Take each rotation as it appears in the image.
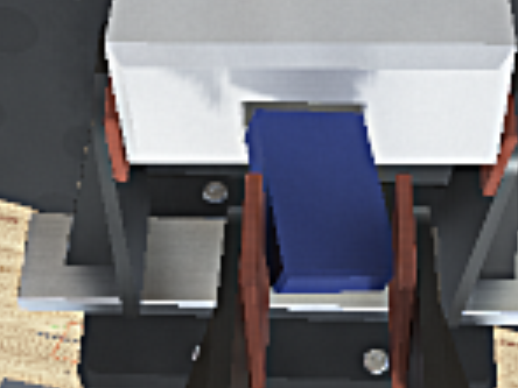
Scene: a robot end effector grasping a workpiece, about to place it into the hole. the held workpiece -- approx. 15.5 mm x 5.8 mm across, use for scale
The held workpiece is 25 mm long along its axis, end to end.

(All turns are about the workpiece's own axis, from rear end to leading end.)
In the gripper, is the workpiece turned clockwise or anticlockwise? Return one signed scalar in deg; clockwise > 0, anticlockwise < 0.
18
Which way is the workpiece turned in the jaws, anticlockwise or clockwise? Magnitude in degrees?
18° clockwise
